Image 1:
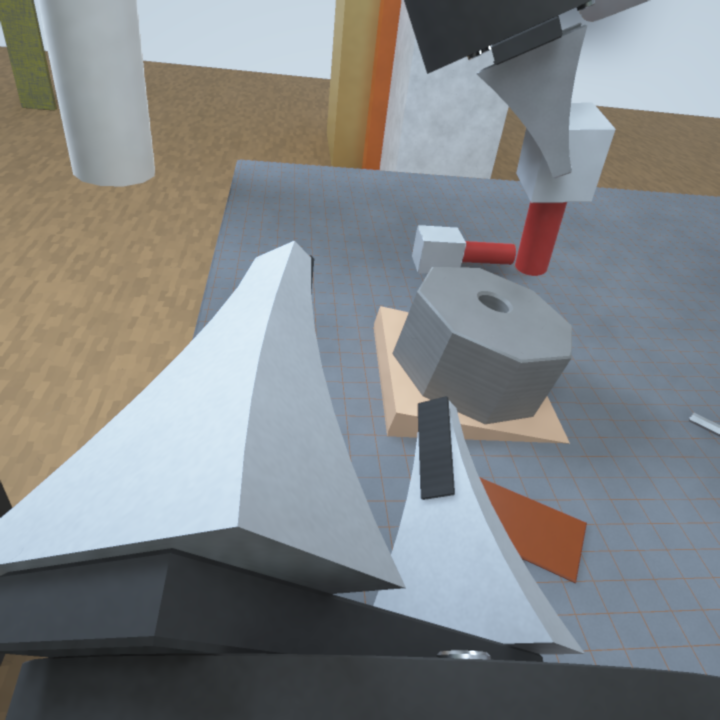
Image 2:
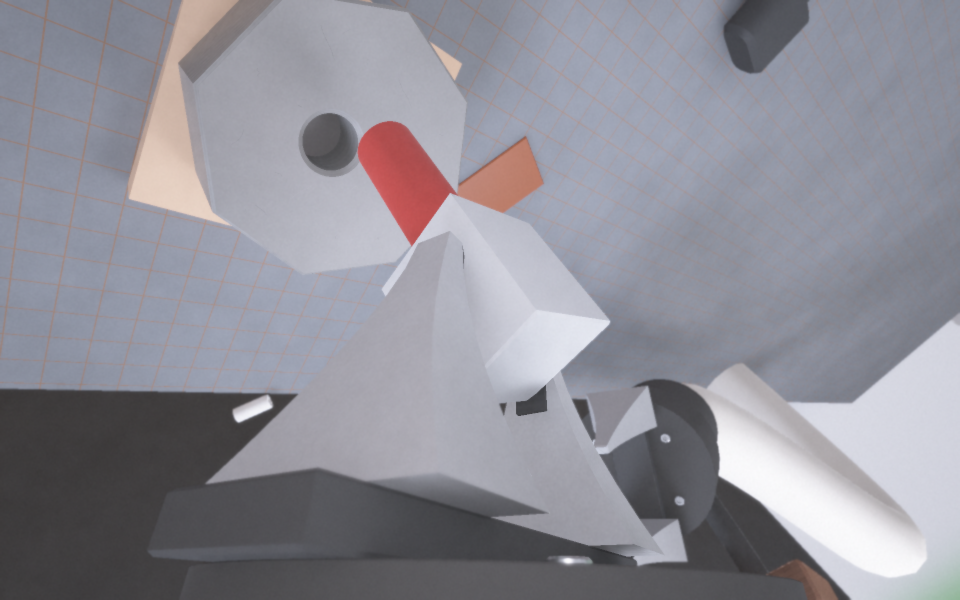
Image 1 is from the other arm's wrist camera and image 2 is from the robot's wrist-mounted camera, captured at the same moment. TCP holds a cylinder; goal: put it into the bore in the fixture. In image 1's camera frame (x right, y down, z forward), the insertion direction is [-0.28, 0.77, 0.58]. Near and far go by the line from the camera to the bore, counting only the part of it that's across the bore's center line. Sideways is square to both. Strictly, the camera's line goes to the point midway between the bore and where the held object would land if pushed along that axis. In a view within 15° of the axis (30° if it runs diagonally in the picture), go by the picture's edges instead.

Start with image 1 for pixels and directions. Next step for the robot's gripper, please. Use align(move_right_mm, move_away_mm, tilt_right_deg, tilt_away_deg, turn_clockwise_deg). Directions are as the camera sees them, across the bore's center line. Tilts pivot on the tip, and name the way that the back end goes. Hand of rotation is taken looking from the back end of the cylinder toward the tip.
align(-7.8, 0.2, 11, 14, 0)

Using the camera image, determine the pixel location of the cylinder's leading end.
(531, 266)

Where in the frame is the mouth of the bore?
(494, 301)

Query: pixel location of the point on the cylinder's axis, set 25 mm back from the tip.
(543, 220)

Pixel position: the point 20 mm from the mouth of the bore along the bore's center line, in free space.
(512, 267)

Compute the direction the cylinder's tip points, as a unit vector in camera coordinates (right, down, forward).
[0.00, 0.70, 0.71]

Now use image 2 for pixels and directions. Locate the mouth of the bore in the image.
(332, 144)

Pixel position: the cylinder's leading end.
(386, 148)

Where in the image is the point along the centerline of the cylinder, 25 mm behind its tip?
(426, 208)

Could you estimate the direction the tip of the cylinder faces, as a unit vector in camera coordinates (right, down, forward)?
[-0.48, -0.72, 0.50]

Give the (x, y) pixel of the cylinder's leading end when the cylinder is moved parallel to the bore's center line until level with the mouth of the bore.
(353, 127)

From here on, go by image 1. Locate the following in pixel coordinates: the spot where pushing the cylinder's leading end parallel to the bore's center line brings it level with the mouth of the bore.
(508, 308)
